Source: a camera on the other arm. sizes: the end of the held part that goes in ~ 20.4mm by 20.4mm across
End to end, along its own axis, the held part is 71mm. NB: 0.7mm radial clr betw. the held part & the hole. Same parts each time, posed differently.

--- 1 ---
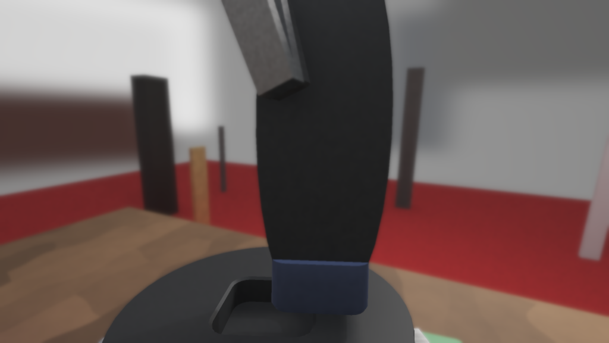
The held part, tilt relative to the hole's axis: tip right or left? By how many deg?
0.6° left

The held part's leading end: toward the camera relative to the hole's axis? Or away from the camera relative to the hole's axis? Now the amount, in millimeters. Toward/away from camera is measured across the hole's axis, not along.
1.1 mm toward

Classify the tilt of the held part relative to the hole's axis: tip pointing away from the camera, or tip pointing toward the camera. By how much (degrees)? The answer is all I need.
4.1° toward

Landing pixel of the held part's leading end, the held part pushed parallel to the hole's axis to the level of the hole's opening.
[318, 303]

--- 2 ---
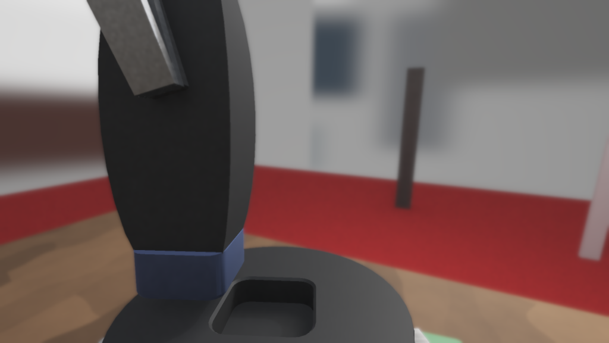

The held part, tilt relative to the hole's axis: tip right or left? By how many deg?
0.0°

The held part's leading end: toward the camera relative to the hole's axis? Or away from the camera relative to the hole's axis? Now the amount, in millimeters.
8.2 mm away

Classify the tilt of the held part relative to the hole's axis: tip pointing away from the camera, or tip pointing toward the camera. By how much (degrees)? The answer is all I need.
0.0°

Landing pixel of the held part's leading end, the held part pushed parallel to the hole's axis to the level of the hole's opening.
[197, 292]

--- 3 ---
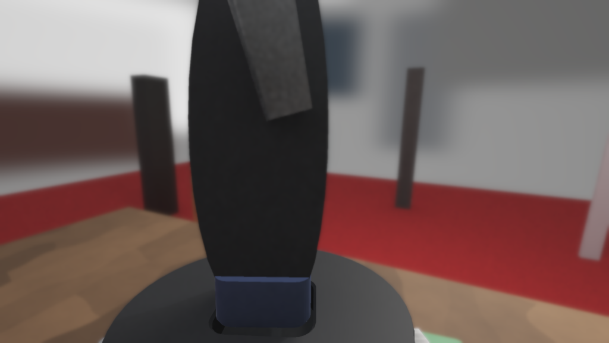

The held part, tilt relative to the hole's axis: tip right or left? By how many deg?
0.0°

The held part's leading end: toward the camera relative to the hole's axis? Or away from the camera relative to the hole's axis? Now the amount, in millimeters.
0.4 mm away

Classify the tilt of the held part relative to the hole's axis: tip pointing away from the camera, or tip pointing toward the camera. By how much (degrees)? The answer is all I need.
0.0°

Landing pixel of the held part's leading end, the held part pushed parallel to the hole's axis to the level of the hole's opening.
[268, 300]

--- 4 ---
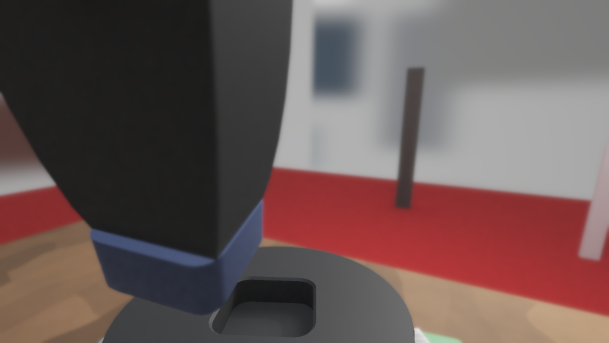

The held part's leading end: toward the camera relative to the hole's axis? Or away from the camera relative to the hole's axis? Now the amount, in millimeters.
10.8 mm toward

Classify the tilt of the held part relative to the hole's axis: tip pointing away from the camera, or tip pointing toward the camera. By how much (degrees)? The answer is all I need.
19.7° away

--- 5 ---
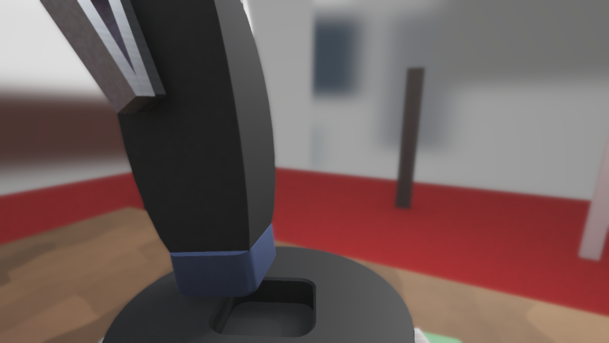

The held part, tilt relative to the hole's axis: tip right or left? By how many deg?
7.5° right

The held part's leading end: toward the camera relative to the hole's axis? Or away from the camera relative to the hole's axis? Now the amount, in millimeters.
8.2 mm away

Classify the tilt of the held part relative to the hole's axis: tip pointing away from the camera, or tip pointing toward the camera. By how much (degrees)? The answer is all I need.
1.4° away

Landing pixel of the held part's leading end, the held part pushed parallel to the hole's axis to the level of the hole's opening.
[231, 286]
